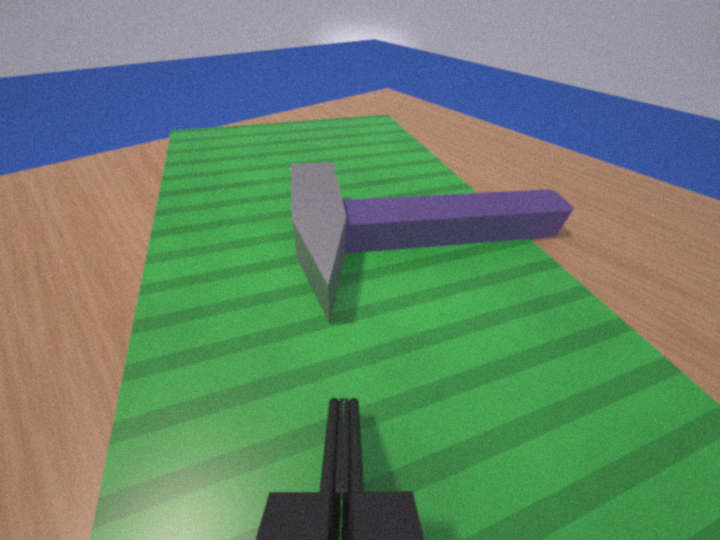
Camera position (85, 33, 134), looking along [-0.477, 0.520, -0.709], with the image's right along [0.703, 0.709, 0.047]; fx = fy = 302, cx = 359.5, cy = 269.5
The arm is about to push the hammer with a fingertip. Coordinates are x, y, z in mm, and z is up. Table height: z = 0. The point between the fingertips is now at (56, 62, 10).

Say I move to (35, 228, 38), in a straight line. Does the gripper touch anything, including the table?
No
